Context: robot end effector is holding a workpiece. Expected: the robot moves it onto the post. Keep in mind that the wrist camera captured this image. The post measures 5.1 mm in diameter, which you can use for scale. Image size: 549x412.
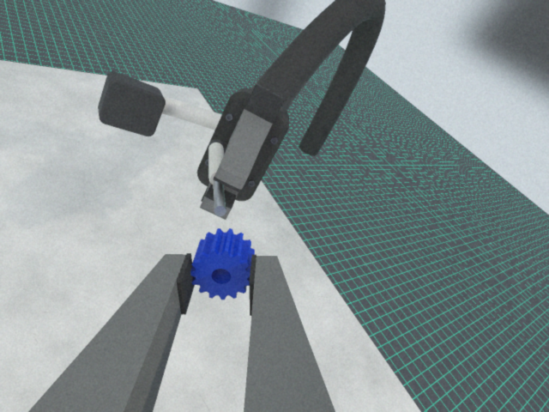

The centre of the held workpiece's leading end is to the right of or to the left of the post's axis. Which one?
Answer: right

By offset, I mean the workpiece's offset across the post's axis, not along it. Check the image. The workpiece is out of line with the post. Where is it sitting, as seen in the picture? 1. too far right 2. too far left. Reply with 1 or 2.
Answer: 1

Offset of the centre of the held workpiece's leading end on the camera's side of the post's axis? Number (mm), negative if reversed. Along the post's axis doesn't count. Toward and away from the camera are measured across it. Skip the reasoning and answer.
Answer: -4

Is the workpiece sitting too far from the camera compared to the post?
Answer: Yes

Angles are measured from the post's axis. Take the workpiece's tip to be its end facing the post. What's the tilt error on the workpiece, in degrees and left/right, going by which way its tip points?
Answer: 10° right

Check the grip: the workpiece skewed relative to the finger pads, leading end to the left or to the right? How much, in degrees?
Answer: 0°
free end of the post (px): [220, 211]
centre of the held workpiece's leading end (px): [226, 252]
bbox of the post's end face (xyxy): [214, 205, 226, 216]
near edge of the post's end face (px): [219, 205]
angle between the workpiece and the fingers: 0°
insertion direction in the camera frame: [-0.16, -0.49, 0.86]
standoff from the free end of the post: 24 mm
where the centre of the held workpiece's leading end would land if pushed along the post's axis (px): [223, 218]
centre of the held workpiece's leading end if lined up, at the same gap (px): [222, 243]
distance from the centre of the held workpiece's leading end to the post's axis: 4 mm
